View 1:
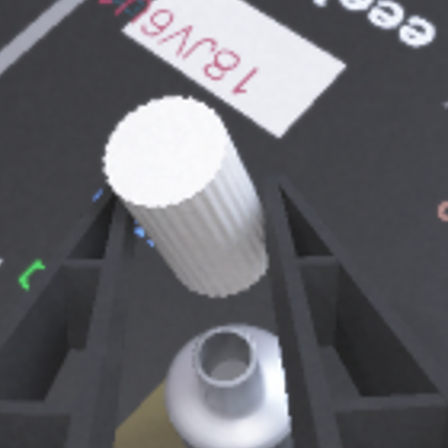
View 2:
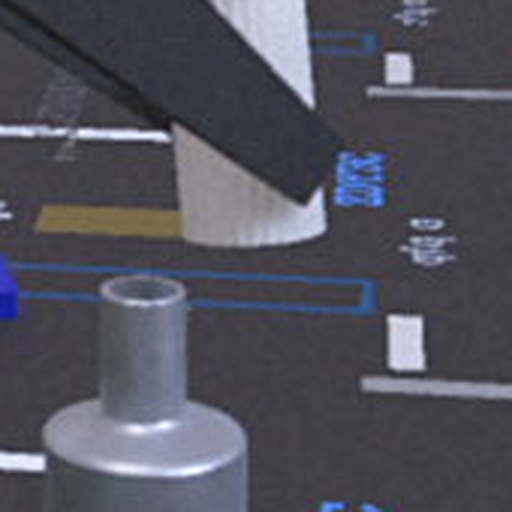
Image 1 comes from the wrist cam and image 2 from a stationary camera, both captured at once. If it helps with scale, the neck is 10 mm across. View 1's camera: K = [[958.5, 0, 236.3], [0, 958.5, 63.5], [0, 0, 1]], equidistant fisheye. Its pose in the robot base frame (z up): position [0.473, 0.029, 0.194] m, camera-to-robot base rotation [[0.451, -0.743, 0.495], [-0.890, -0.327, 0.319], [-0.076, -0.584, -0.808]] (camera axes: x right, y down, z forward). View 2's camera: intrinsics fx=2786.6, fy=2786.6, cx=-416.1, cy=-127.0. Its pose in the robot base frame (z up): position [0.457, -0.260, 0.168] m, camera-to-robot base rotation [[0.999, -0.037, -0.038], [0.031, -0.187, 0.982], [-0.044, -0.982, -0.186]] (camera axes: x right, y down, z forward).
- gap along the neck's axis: 0.4 cm

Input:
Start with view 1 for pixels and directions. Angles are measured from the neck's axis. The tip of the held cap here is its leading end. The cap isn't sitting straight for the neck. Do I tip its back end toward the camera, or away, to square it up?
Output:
Toward

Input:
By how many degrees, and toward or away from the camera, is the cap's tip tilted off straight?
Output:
3 degrees, toward the camera.
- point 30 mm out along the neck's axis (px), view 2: [141, 47]
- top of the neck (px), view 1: [225, 356]
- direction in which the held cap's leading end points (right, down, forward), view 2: [0.10, 0.99, 0.03]
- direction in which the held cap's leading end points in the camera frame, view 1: [0.24, 0.58, 0.78]
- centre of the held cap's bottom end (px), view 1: [222, 247]
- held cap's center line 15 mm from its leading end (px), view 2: [242, 111]
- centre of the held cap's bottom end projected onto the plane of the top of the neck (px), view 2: [253, 264]

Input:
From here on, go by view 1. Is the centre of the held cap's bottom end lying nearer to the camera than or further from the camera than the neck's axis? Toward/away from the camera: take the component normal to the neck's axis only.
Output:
further

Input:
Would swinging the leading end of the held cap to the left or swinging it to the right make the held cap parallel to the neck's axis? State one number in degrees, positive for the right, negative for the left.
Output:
-9

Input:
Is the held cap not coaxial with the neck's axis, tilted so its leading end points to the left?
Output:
no
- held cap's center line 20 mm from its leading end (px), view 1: [186, 187]
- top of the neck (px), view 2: [142, 289]
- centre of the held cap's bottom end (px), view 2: [253, 233]
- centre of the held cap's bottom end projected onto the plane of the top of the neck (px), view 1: [225, 258]

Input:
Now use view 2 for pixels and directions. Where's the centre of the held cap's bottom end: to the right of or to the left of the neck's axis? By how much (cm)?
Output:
1.3 cm right
